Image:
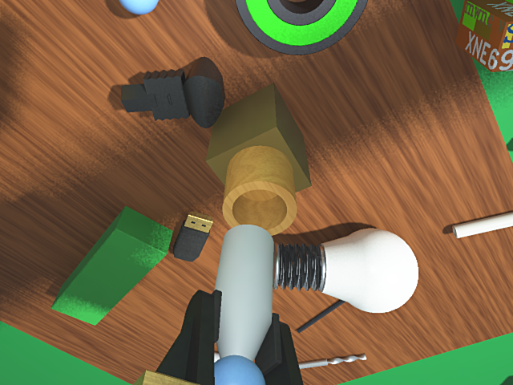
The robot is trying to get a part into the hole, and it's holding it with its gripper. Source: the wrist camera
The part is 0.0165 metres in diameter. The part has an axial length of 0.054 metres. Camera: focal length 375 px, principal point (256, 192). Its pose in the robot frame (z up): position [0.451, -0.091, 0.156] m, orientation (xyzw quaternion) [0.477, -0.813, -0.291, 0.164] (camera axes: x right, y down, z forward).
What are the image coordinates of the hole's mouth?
(259, 211)

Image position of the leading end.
(248, 242)

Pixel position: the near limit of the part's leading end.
(248, 224)

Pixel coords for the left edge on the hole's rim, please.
(232, 210)

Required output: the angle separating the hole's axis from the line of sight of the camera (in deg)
42°

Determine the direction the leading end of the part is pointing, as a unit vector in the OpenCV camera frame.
[0.05, -0.60, 0.79]

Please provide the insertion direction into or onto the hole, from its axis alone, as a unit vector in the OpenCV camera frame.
[0.01, -0.63, 0.78]

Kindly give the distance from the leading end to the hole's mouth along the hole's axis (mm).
10.7 mm

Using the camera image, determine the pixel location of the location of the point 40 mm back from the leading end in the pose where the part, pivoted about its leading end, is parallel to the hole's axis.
(243, 362)

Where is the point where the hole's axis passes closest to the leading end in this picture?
(259, 233)

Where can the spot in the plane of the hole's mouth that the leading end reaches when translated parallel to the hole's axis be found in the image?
(249, 219)

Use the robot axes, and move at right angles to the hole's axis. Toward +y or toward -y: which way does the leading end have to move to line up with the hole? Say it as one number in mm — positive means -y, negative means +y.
5.1

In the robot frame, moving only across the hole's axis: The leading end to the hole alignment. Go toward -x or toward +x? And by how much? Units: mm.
+x, 1.8 mm

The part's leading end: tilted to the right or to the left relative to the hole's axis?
right

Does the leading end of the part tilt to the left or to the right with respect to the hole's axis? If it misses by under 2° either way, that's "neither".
right

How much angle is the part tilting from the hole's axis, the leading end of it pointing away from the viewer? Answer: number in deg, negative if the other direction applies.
2

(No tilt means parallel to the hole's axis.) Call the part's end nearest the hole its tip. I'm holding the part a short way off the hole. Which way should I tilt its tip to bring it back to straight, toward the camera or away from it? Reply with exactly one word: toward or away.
toward

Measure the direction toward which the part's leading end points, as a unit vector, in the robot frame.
[-0.05, -0.02, -1.00]

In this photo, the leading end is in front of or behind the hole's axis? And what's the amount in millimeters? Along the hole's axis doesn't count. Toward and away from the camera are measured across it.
behind, 4.2 mm

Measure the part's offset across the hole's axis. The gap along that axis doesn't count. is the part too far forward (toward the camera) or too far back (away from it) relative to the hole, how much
too far back, 4.2 mm

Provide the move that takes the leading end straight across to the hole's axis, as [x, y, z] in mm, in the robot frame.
[1.8, -5.1, 0.0]
